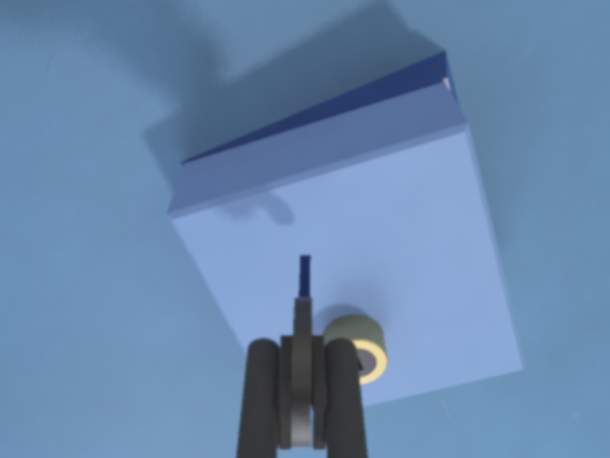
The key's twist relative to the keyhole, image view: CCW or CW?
CW
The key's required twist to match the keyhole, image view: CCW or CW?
CCW
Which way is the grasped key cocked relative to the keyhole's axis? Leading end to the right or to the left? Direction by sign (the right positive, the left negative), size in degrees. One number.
1
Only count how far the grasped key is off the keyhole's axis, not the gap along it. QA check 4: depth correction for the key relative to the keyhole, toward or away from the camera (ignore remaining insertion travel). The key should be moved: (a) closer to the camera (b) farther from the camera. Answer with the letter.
b
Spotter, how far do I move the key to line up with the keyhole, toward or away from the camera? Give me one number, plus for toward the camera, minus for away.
-39.1 mm
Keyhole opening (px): (355, 363)
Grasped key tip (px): (305, 257)
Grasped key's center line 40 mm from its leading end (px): (302, 390)
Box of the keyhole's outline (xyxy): [347, 354, 364, 372]
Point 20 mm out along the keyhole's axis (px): (361, 425)
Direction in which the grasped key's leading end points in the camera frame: [0.02, -0.48, 0.88]
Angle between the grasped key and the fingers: 1°
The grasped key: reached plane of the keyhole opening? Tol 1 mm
Yes
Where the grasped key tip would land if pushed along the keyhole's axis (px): (305, 257)
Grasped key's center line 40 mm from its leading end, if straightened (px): (306, 389)
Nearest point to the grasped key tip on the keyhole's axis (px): (355, 363)
